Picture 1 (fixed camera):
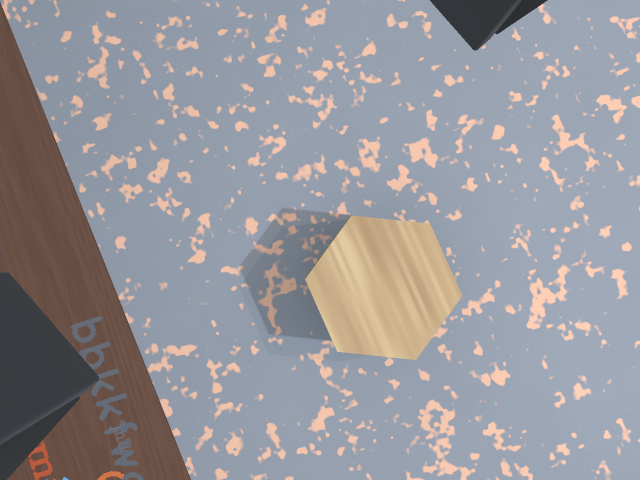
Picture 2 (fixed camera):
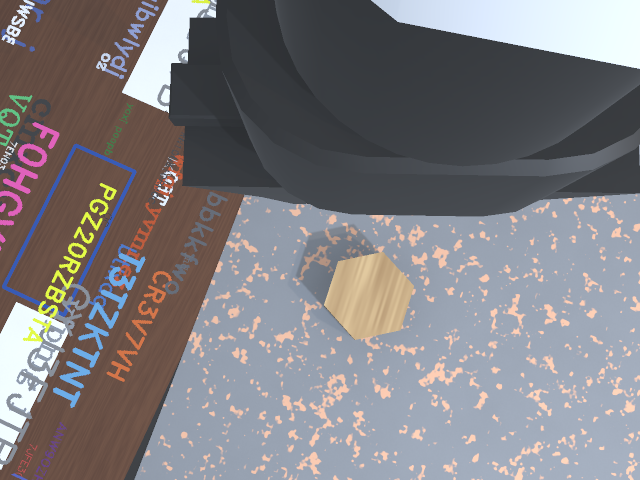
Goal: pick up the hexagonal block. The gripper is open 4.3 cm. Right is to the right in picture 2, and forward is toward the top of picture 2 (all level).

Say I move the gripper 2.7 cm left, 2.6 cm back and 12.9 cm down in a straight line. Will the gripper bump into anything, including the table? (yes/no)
yes
